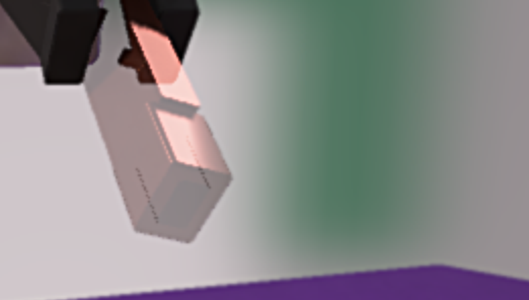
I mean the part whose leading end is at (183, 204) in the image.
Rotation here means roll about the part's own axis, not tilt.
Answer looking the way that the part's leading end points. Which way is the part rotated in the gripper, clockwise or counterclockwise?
Counterclockwise

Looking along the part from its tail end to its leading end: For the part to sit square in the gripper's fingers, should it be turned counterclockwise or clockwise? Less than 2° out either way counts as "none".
Clockwise

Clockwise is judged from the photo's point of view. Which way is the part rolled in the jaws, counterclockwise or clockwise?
Clockwise

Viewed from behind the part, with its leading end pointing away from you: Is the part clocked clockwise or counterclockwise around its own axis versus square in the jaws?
Counterclockwise
